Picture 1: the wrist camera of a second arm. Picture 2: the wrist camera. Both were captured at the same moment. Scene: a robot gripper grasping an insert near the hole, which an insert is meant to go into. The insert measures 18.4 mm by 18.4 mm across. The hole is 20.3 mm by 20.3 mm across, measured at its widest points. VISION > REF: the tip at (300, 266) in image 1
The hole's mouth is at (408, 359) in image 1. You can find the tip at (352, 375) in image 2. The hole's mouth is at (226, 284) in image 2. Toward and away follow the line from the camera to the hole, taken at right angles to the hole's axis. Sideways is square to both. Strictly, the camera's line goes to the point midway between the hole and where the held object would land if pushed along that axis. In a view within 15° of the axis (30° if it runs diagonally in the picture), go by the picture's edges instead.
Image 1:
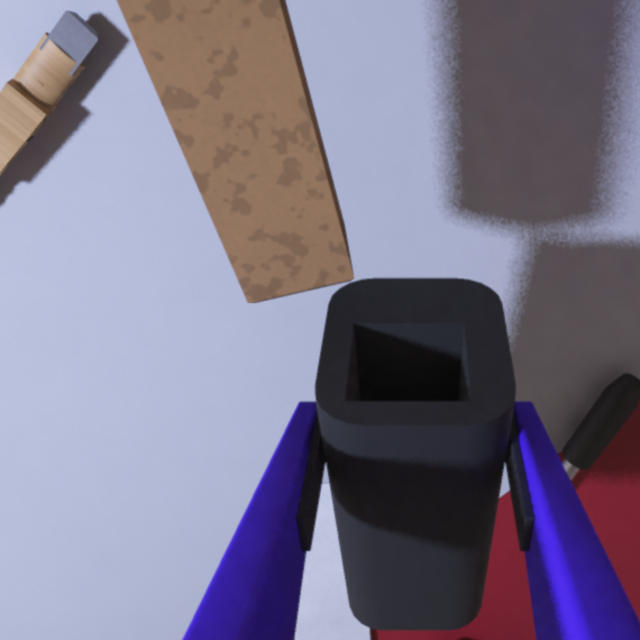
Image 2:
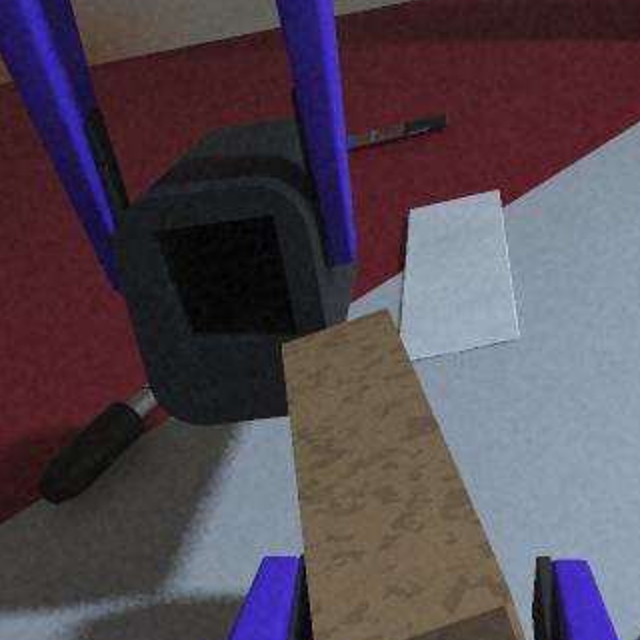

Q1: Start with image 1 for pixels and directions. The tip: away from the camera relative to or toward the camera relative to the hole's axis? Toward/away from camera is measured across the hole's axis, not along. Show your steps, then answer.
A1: Image 1: tip at (300, 266), hole at (408, 359)
Image 2: tip at (352, 375), hole at (226, 284)
Let g be the gap along the axis, d the offset away from image 1's camera, and s the offset to the right in image 1
s ≈ -17.3 mm
In image 1 it looks 17.0 mm out along the axis: 0.75 g + 0.66 d + 0.07 s = 17.0
In image 2 it looks 24.8 mm across the axis (right is positive): 0.75 d - 0.67 s = 24.8
Solving: g = 8.8 mm, d = 17.6 mm
=> away

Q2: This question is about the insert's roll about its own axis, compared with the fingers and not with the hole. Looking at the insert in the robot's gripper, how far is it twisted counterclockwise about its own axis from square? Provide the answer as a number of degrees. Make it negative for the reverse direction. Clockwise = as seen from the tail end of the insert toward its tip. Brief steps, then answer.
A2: Across its tip, its midline runs from (255, 276) to (345, 255)
Square in the fingers, that would run from (257, 268) to (344, 263)
So it's rolled about 18° counterclockwise
=> 18

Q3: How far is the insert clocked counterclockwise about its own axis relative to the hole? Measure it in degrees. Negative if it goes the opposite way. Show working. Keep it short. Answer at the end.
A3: Across its tip, its midline runs from (255, 276) to (345, 255)
Matched to the hole, that would run from (256, 272) to (345, 259)
So it's rolled about 10° counterclockwise
=> 10

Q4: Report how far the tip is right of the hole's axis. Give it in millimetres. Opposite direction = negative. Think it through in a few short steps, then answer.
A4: Tip at (300, 266), hole at (408, 359)
Gap along the axis ≈ 8.7 mm
Pushed straight in, it lands at (306, 305)
Its miss has a component of 96.2 px left
Scale that way ≈ 5.55 px/mm
Offset = 96.2 / 5.55 = 17.3 mm
=> -17.3

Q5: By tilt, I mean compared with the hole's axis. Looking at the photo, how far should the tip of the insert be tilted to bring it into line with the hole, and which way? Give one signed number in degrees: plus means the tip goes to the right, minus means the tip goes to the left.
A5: -9°
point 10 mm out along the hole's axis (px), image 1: (407, 312)
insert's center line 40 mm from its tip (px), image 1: (214, 13)
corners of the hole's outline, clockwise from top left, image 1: (353, 323), (464, 323), (471, 401), (344, 401)
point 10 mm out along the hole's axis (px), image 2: (216, 301)
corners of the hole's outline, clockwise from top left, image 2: (152, 231), (273, 215), (297, 334), (183, 349)
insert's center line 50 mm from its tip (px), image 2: (386, 498)
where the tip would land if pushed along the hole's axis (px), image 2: (355, 357)

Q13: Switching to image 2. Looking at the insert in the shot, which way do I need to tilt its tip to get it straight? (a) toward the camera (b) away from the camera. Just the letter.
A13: a

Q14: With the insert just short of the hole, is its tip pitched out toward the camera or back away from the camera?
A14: Back away from the camera
